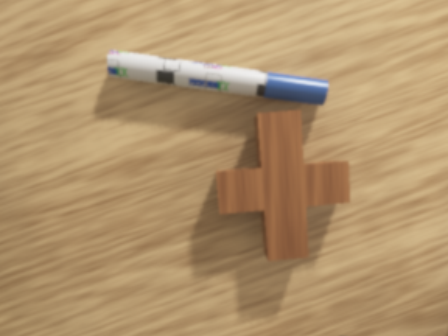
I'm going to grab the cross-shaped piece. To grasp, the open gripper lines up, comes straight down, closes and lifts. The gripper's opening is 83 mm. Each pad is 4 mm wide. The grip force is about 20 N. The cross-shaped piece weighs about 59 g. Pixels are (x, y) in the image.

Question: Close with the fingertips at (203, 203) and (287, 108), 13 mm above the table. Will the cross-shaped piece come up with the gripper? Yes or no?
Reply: No
